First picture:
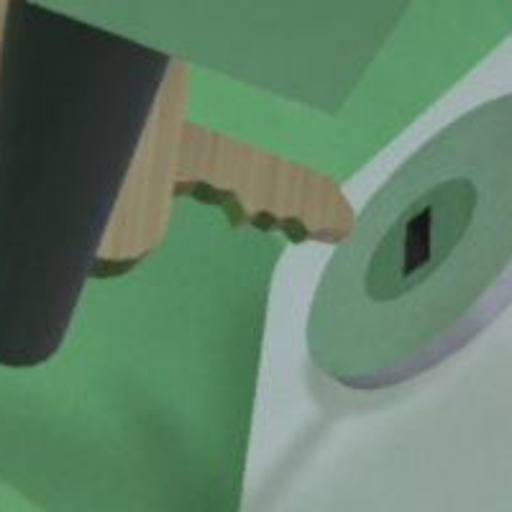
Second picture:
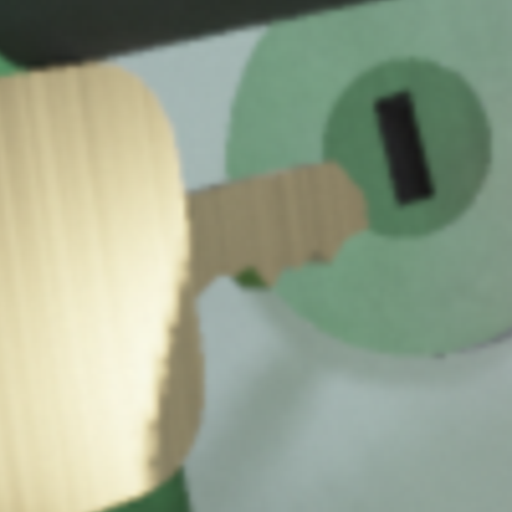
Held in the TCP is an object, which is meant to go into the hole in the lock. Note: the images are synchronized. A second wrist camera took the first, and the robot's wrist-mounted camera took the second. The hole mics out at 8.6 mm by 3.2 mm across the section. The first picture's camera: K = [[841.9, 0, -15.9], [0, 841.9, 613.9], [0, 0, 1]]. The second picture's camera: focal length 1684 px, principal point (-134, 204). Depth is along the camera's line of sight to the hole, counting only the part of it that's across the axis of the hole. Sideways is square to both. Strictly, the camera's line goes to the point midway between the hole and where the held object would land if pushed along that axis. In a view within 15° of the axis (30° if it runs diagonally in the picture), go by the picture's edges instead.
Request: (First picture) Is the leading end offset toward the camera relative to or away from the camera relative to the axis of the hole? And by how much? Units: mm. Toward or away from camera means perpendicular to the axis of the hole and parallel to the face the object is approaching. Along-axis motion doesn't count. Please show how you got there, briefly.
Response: The first picture: leading end at (345, 228), hole at (417, 241)
The second picture: leading end at (351, 211), hole at (403, 148)
Let g be the gap along the axis, d the offset away from the first picture's camera, and s the offset downward in the first picture
s ≈ 2.8 mm
In the first picture it looks 6.5 mm out along the axis: 0.87 g + 0.49 d - 0.01 s = 6.5
In the second picture it looks 4.9 mm across the axis (down is positive): -0.61 d + 0.8 s = 4.9
Solving: g = 10.0 mm, d = -4.4 mm
Final answer: toward, 4.4 mm
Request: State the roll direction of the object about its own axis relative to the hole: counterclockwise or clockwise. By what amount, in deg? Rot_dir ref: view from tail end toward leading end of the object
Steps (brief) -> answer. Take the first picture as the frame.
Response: Across its leading end, its midline runs from (343, 238) to (346, 217)
Matched to the hole, that would run from (345, 237) to (344, 219)
So it's rolled about 12° clockwise
Final answer: clockwise, 12°
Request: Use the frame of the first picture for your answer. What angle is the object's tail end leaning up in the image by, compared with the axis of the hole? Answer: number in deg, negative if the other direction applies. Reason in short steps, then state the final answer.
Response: Leading end at (345, 228)
20 mm back along its center line: (170, 163)
If it were straight, that would be at (189, 118)
The difference has a component of 47.5 px down in the image
At about 12.19 px/mm, that's 47.5 / 12.19 = 3.9 mm
Its tail end leans asin(3.9 / 20) = 11° that way, so its leading end points up in the image
Final answer: -11
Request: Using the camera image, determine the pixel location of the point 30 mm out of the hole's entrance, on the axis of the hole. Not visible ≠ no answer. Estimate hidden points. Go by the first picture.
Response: (198, 80)
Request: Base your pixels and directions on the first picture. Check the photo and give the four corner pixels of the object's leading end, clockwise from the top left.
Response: (337, 224), (354, 210), (352, 232), (335, 245)
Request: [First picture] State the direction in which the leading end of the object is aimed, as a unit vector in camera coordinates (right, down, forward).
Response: [0.95, 0.20, 0.25]
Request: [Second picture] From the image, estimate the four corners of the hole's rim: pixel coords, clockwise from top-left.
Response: (372, 101), (410, 88), (436, 196), (397, 208)
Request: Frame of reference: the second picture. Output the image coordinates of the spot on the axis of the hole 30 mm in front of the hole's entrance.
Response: (178, 122)
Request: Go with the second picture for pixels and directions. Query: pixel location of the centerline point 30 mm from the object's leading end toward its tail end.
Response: (63, 288)
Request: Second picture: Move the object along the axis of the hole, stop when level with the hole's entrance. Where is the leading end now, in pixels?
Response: (416, 215)
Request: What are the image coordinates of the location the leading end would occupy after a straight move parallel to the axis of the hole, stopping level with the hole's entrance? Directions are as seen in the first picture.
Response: (414, 277)
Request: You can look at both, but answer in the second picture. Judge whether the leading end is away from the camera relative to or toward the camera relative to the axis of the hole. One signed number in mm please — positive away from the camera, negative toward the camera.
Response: -1.6
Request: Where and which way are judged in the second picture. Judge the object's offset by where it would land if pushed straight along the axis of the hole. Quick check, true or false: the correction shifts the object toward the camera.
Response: False
